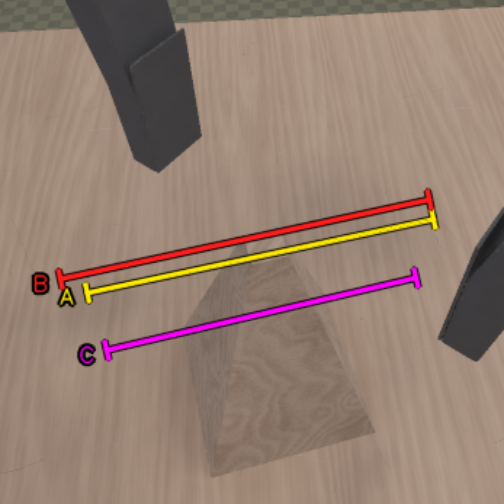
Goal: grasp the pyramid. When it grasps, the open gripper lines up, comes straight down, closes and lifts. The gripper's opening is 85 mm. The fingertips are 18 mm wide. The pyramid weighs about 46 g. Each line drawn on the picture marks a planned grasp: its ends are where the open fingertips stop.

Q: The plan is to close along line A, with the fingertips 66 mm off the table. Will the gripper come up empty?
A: No.
